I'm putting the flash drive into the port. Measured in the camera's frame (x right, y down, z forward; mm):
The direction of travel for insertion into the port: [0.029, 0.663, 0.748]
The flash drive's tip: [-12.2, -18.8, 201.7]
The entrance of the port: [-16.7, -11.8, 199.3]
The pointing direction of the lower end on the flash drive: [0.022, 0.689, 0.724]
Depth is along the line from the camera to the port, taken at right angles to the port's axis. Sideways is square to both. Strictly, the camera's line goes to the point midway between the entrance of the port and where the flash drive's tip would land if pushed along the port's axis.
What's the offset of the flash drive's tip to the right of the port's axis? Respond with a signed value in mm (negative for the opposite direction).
5.4

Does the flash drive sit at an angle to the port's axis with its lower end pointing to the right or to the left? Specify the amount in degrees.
1° left

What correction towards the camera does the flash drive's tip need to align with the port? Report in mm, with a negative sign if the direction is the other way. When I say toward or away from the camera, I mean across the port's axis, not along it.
6.2

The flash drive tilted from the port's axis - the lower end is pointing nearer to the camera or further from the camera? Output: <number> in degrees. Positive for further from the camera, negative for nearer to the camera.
-2
